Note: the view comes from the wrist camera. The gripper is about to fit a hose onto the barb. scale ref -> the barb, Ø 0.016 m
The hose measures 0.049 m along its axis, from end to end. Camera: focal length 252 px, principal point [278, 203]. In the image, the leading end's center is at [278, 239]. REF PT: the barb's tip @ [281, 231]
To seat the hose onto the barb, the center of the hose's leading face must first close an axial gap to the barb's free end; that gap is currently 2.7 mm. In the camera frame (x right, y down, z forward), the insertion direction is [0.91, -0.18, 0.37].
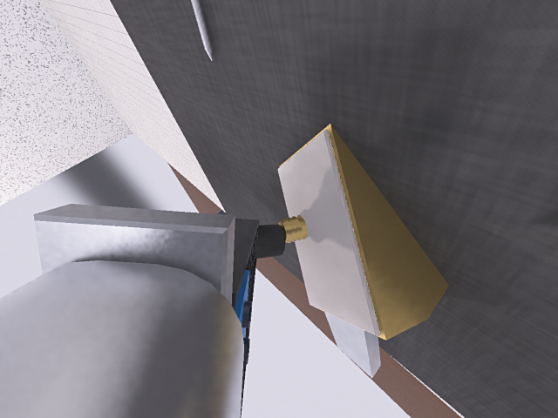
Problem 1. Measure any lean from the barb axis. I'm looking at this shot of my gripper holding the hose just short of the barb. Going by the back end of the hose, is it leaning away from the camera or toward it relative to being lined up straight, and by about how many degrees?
Toward the camera, 4°
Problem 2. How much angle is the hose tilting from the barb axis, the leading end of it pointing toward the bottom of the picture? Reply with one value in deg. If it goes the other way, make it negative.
8
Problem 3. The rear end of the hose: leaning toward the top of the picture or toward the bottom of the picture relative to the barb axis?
up
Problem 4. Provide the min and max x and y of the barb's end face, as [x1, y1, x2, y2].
[277, 222, 286, 241]
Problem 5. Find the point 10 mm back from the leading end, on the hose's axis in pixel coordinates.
[263, 241]
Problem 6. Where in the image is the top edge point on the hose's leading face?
[276, 224]
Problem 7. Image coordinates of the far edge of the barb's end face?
[278, 232]
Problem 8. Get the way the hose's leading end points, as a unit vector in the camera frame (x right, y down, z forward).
[0.91, -0.02, 0.41]
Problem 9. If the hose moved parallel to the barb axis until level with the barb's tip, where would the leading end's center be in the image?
[282, 238]
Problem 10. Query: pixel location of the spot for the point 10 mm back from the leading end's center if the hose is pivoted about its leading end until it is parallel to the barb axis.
[263, 243]
